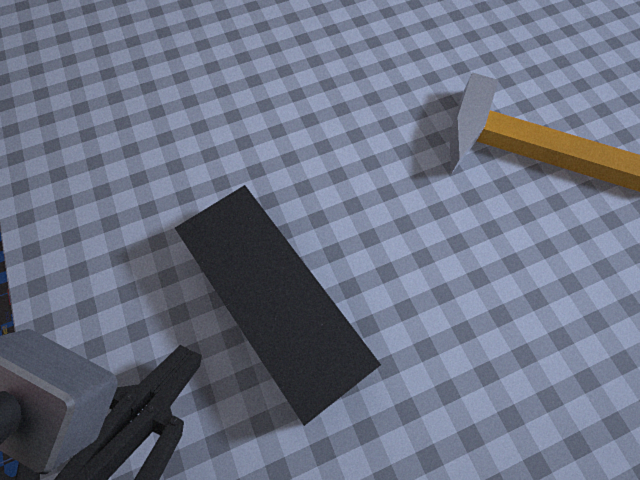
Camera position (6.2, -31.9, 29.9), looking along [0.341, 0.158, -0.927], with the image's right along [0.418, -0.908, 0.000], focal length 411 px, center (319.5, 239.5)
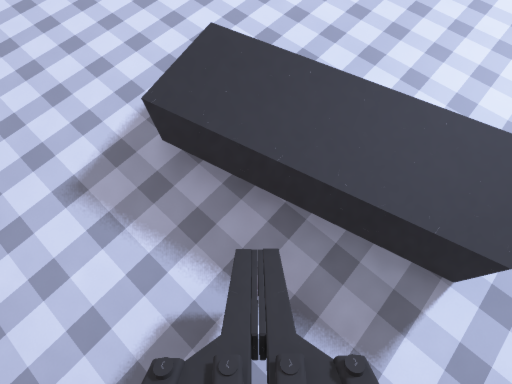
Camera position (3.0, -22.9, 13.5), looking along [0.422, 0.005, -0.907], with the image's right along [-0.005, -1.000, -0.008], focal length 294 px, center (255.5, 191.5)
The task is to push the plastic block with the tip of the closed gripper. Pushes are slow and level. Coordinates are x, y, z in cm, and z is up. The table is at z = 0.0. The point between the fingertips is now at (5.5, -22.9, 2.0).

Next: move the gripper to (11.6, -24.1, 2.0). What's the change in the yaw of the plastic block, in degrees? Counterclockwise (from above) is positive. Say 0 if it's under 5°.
-18

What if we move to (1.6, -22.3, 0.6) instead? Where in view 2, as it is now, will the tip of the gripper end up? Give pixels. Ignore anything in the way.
(242, 371)

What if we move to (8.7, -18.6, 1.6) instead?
(162, 190)

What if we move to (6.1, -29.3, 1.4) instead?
(411, 246)
